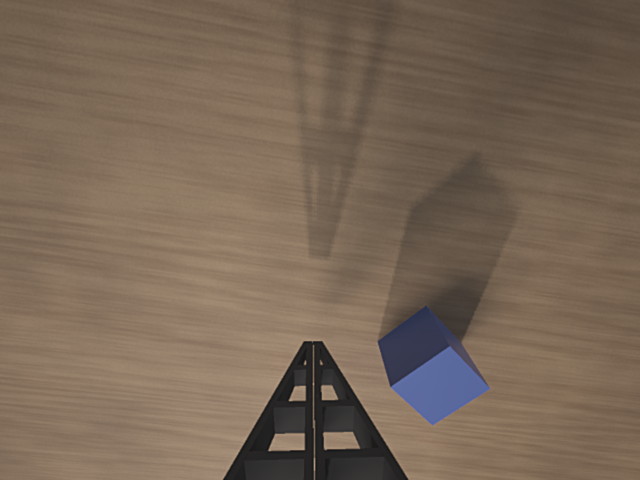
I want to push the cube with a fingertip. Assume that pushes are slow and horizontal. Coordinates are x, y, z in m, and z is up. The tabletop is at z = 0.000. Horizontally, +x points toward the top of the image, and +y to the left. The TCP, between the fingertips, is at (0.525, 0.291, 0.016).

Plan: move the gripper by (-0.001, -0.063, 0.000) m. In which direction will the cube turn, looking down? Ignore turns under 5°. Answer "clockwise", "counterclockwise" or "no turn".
clockwise

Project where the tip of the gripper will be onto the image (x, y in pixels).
(460, 344)

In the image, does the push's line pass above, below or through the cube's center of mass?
Above it

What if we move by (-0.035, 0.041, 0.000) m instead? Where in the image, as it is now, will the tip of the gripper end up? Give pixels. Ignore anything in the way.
(222, 410)

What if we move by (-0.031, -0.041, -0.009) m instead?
(398, 386)
